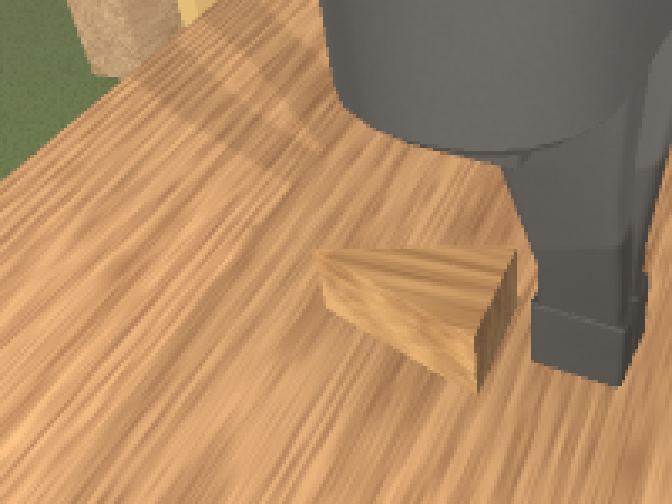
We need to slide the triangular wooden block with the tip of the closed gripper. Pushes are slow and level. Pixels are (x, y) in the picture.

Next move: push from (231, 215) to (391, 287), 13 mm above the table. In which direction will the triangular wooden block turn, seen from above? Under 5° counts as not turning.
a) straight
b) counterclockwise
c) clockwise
b
